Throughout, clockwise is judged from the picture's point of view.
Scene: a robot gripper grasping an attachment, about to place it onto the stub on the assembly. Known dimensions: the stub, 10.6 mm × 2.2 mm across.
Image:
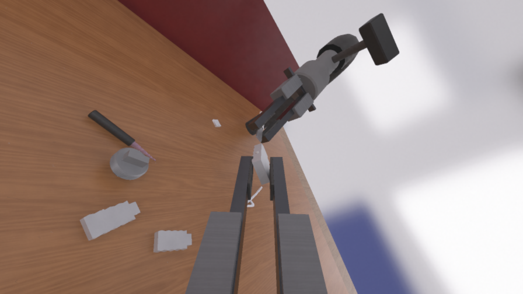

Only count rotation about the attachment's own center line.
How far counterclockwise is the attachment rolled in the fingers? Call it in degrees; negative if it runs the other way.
22
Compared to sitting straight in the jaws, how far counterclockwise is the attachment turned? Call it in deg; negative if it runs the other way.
22
